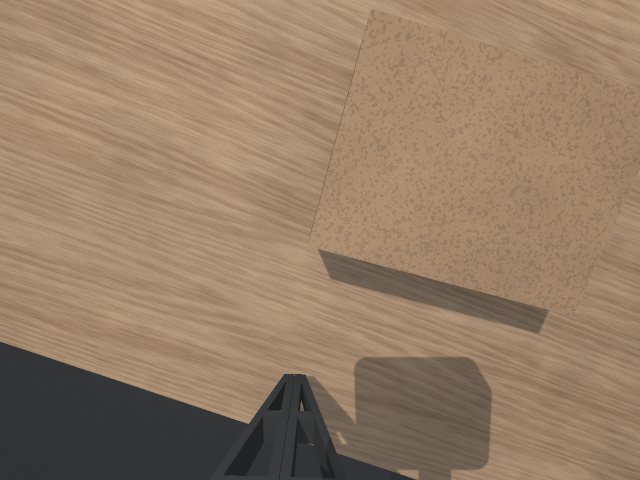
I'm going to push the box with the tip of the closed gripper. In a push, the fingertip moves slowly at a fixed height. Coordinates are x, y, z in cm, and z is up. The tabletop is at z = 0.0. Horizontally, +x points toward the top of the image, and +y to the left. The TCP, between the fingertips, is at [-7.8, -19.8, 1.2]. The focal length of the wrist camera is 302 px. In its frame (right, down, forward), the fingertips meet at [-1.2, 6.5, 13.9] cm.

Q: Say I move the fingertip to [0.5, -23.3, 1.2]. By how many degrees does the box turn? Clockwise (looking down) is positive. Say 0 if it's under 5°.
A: 14

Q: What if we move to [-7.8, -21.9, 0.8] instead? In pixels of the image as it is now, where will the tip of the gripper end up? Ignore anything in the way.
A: [339, 376]

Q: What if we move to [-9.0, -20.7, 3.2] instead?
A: [312, 442]
